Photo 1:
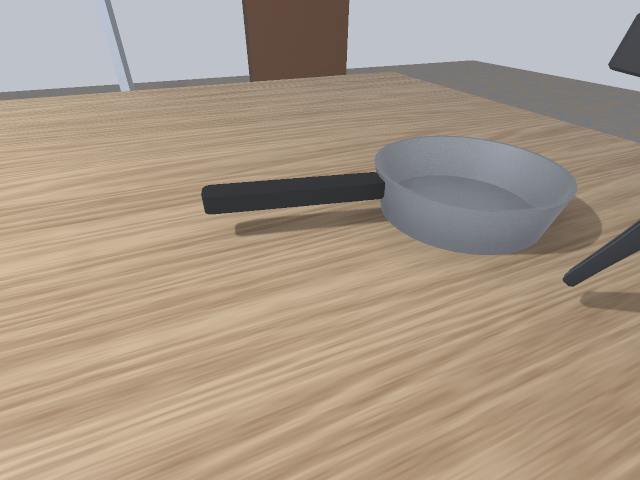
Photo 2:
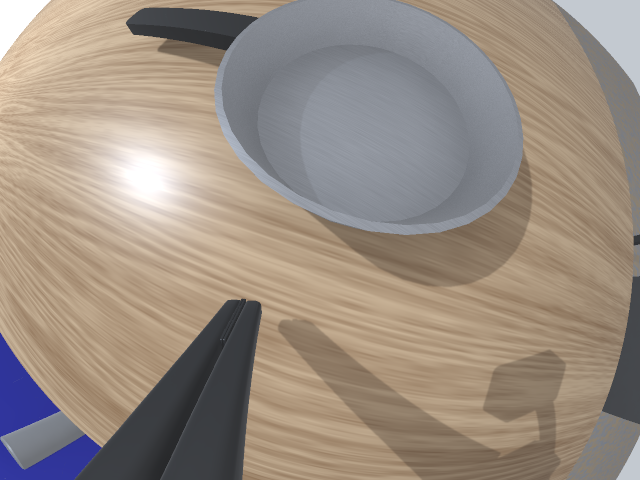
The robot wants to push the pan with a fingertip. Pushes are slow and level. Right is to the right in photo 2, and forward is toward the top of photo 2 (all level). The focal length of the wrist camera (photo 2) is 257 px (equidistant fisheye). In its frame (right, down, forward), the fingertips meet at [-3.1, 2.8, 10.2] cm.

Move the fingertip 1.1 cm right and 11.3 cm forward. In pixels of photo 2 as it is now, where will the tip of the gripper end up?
[281, 82]

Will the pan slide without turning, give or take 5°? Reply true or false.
false

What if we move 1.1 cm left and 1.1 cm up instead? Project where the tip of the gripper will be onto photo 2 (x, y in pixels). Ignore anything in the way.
[211, 307]

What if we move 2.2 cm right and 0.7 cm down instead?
[296, 305]

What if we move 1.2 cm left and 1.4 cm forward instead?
[218, 272]

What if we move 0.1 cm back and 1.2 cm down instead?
[251, 306]

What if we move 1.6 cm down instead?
[253, 302]
